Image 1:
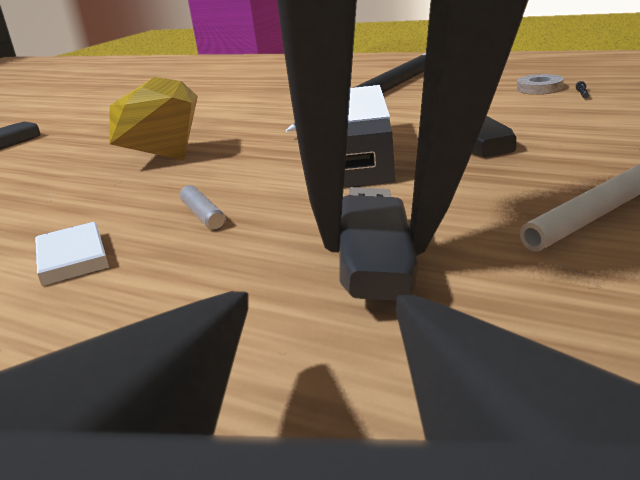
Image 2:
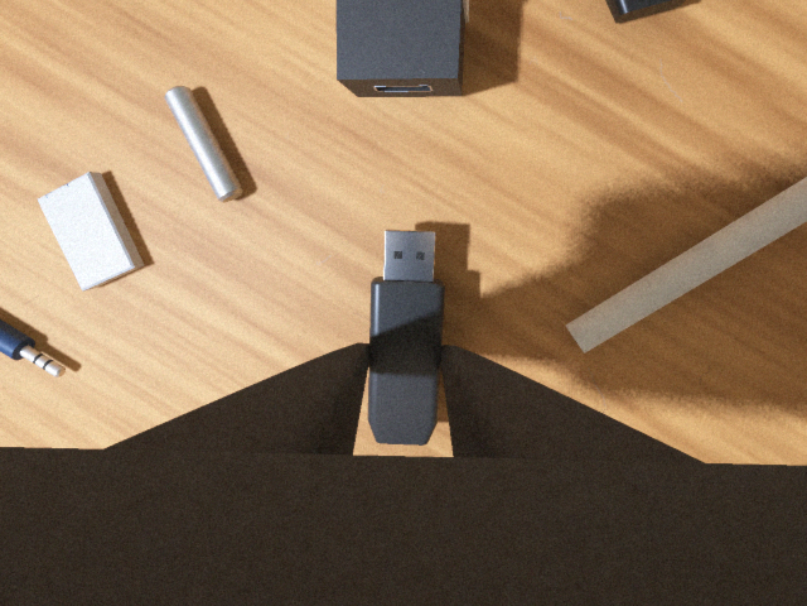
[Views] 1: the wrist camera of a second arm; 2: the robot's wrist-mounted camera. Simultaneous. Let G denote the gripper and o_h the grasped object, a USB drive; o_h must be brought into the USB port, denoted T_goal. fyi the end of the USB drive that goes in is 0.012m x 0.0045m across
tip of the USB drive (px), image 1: (369, 194)
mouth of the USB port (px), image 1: (356, 161)
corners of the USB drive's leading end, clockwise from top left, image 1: (349, 186), (390, 188), (388, 202), (348, 200)
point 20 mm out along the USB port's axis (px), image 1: (359, 182)
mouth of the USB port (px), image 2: (403, 88)
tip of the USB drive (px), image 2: (410, 230)
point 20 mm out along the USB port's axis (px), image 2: (401, 179)
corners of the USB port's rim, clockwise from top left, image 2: (374, 86), (428, 85), (431, 90), (378, 91)
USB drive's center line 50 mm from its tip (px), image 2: (402, 425)
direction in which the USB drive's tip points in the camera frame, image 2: [0.04, -0.98, -0.20]
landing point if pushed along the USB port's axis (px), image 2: (414, 88)
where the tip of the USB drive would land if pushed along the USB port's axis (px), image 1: (363, 159)

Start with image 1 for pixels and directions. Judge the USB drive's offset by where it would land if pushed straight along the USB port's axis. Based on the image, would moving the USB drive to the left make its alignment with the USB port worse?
No

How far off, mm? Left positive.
-3 mm

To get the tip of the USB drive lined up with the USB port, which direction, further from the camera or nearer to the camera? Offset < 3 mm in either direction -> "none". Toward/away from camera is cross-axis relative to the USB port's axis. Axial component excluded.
none

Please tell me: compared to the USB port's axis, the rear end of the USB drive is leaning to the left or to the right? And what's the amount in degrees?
left, 1°

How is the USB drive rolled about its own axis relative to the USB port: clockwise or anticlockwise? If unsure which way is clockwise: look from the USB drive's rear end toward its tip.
clockwise

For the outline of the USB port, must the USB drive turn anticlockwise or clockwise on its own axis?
anticlockwise
